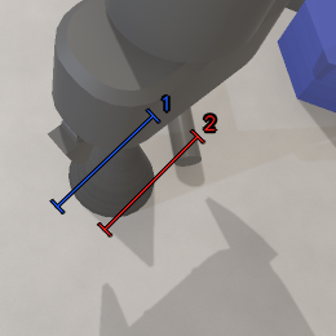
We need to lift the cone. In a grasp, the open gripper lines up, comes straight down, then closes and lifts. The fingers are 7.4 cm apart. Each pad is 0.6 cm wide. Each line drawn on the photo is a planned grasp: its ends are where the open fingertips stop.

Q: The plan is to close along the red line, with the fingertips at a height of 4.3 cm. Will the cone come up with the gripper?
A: No
